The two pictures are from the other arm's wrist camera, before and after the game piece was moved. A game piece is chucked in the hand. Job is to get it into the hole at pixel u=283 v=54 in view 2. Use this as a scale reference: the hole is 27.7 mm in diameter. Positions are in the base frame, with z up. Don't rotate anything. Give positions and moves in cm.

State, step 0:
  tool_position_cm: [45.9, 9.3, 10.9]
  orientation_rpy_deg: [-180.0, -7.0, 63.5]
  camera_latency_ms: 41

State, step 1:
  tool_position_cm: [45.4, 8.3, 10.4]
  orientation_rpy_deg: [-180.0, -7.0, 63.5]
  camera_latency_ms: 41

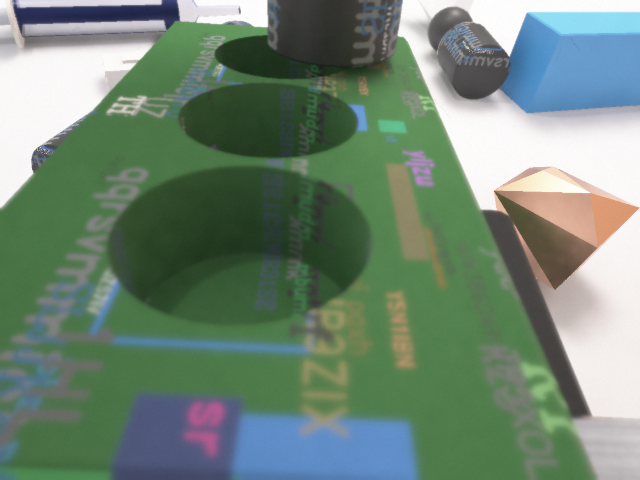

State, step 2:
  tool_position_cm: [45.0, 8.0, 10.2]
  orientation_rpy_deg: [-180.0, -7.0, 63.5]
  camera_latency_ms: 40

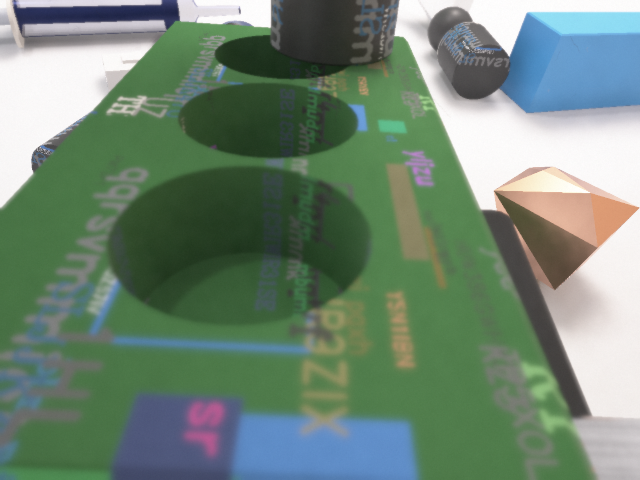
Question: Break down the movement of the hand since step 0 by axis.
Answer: [-0.9, -1.3, -0.7]
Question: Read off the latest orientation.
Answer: [-180.0, -7.0, 63.5]
